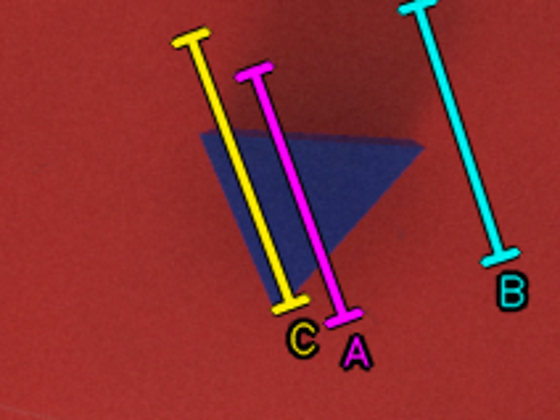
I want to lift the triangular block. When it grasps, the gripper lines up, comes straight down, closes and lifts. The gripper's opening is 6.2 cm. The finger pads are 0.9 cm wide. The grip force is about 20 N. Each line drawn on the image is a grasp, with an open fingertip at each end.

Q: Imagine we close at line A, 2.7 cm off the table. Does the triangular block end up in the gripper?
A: Yes
